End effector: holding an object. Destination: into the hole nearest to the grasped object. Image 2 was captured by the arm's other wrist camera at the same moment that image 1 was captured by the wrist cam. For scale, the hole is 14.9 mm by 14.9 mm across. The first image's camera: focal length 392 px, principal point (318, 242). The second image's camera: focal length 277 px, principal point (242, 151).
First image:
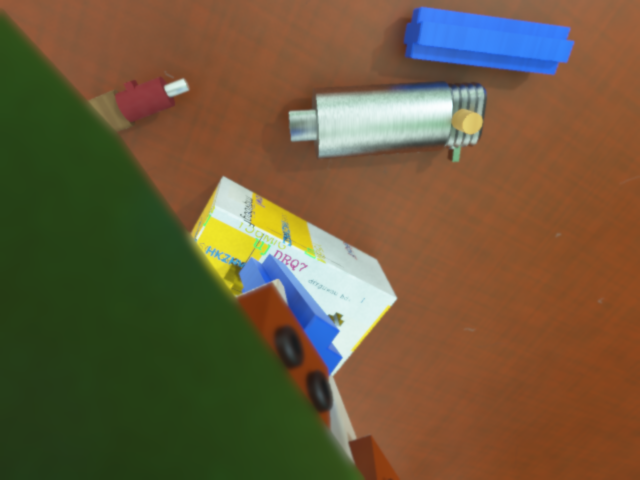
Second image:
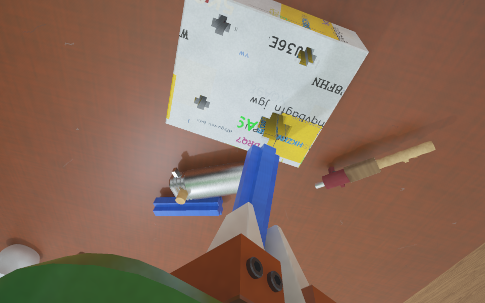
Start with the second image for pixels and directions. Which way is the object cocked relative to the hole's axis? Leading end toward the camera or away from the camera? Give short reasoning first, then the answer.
If it were straight, the object would be seen about 38° from end-on
It's seen about 55° from end-on
Its tail end leans 55 - 38 = 17° away from the camera, so its leading end points toward the camera
Answer: toward
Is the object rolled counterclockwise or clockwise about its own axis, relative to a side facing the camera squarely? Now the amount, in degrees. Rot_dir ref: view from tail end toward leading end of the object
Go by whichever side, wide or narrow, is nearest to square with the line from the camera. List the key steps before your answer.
Across its leading end, its midline runs from (251, 147) to (275, 157)
Square to the camera, that would run from (250, 149) to (277, 155)
So it's rolled about 20° clockwise
Answer: clockwise, 20°
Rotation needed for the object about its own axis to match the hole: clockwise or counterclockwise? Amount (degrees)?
counterclockwise, 8°
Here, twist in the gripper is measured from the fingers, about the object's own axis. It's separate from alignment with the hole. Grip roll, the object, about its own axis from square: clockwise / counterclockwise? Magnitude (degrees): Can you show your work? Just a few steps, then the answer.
Across its leading end, its midline runs from (251, 147) to (275, 157)
Square in the fingers, that would run from (254, 145) to (272, 159)
So it's rolled about 22° counterclockwise
Answer: counterclockwise, 22°
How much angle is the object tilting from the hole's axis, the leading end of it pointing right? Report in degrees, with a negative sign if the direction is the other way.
4
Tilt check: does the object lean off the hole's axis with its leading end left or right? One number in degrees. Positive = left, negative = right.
-4
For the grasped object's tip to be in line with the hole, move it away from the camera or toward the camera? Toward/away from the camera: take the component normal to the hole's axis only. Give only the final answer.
toward
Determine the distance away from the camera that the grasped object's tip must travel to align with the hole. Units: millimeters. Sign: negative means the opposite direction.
-8.7
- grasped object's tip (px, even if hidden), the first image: (263, 276)
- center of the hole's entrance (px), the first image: (247, 281)
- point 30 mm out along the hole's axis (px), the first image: (243, 339)
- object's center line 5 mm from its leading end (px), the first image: (266, 281)
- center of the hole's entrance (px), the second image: (273, 127)
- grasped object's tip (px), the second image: (263, 152)
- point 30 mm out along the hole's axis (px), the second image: (270, 167)
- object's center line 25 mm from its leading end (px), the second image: (253, 198)
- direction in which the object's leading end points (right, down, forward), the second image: [0.21, -0.80, 0.56]
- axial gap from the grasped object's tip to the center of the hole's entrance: 9.7 mm
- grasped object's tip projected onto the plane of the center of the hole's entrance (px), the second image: (265, 141)
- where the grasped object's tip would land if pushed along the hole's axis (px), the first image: (263, 261)
